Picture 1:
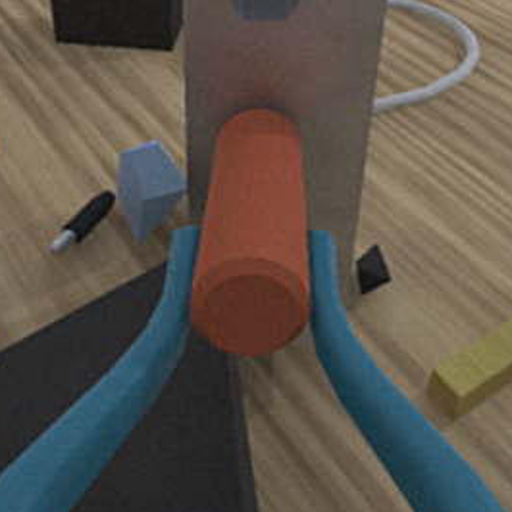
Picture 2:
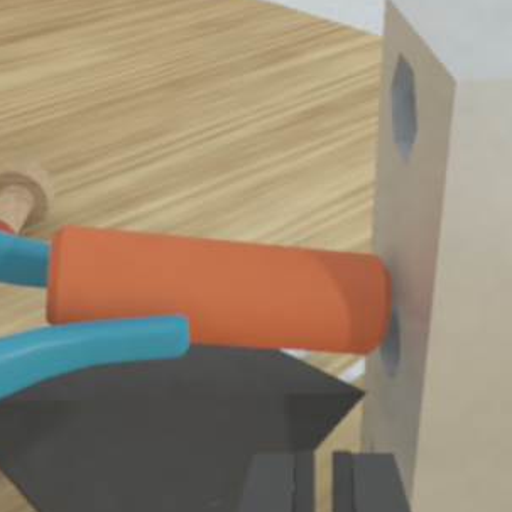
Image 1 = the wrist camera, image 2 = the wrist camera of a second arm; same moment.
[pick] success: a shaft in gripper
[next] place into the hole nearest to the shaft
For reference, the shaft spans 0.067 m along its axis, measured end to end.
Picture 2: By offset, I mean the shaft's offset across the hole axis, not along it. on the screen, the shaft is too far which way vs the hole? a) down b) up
b
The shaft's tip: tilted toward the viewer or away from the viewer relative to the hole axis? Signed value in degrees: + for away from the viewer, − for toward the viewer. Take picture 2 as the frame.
5.8
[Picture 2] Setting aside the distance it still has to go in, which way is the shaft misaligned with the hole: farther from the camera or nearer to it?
Nearer
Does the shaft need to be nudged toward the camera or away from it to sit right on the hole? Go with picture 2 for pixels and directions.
Away from it
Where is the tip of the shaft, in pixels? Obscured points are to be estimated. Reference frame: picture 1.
(259, 143)
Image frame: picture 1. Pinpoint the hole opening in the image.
(258, 156)
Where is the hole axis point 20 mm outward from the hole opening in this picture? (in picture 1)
(257, 208)
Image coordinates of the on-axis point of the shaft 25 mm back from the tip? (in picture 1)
(256, 193)
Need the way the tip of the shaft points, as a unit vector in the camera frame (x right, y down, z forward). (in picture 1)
[-0.04, -0.36, 0.93]
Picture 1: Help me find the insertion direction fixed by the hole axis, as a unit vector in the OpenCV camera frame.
[-0.04, -0.53, 0.85]
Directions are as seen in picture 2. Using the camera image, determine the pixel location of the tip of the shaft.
(378, 305)
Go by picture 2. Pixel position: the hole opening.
(387, 327)
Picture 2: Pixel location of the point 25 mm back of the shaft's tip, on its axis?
(261, 295)
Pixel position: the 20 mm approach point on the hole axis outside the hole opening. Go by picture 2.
(294, 335)
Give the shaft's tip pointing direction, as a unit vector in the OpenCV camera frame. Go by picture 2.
[0.98, 0.07, 0.20]
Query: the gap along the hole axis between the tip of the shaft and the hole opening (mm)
2.2
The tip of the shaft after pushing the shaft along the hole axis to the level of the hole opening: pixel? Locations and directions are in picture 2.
(389, 304)
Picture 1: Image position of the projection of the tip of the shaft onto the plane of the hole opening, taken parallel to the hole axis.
(259, 138)
